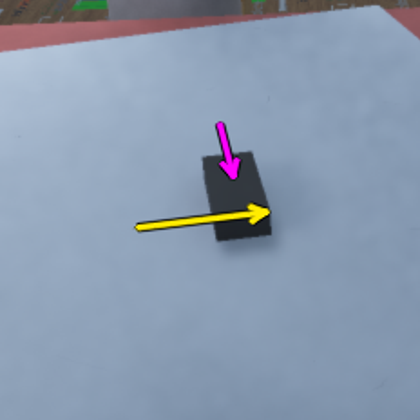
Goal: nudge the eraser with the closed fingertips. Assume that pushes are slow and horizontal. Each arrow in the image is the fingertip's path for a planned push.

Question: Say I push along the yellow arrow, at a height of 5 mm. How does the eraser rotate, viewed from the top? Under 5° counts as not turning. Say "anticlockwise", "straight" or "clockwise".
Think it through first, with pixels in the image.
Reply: The push goes from [138, 227] to [265, 212].
In the image, it goes mostly right.
The center of mass is at [235, 194].
The push's line passes below the center of mass.
Pushing right, below the center of mass, turns it counterclockwise.
Answer: anticlockwise
